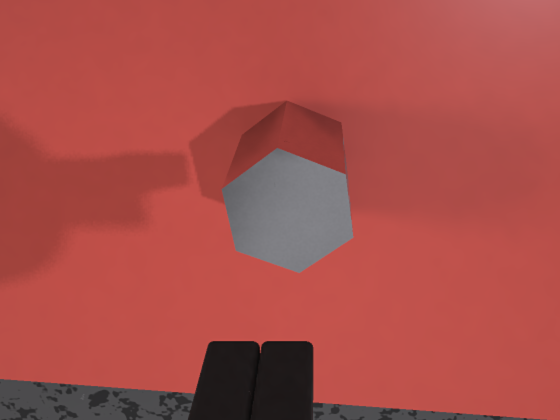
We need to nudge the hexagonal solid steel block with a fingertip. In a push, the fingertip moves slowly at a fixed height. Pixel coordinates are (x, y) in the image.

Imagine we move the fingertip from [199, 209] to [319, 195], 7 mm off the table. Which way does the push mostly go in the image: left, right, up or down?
right

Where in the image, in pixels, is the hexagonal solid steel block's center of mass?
[292, 181]

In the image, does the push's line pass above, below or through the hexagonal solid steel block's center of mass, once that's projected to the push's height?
Below it

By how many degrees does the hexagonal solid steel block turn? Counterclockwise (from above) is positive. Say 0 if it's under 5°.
58
